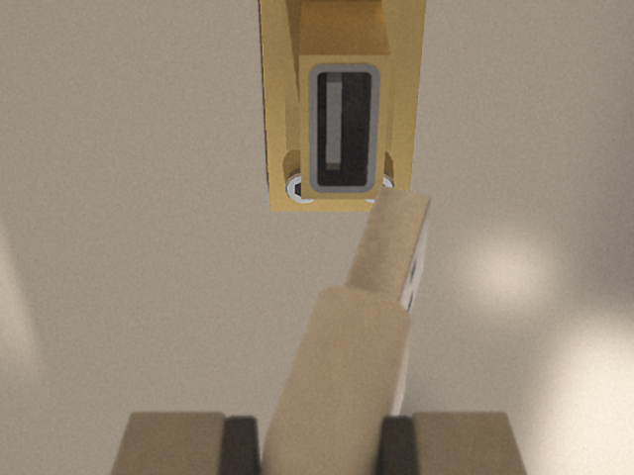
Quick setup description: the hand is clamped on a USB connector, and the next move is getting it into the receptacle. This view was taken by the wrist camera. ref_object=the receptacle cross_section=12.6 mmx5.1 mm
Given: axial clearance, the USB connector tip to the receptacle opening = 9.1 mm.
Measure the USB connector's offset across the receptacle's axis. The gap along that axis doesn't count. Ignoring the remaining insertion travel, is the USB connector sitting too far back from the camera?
Yes.

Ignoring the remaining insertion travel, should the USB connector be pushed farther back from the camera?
No.
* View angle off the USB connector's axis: 55.2°
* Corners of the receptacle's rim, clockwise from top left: [316, 71], [372, 71], [367, 186], [316, 186]
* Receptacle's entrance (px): [343, 132]
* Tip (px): [402, 230]
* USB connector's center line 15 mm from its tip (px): [355, 376]

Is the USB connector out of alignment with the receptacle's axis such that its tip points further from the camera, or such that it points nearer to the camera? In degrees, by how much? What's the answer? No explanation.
Nearer, 15.9°

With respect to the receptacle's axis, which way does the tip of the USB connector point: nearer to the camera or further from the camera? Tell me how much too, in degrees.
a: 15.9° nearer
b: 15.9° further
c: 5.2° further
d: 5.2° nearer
a
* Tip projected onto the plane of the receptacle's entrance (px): [394, 174]

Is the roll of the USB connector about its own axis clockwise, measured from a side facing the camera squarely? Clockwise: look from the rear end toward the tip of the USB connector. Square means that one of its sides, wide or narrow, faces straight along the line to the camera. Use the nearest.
No
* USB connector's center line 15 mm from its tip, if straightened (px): [419, 350]
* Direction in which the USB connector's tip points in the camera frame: [0.31, -0.79, 0.53]
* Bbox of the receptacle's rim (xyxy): [316, 71, 372, 186]
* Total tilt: 25.4°
